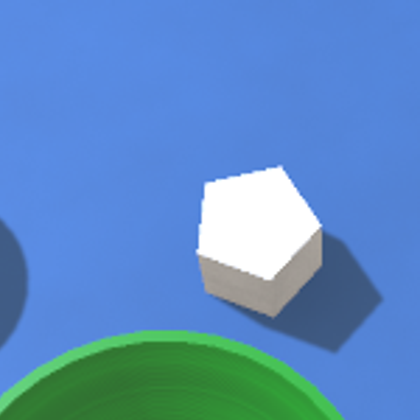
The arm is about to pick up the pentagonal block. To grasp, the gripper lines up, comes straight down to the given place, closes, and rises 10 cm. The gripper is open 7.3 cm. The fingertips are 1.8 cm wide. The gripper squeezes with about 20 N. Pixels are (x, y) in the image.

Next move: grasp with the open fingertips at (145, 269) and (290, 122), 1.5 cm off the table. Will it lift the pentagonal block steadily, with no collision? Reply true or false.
false
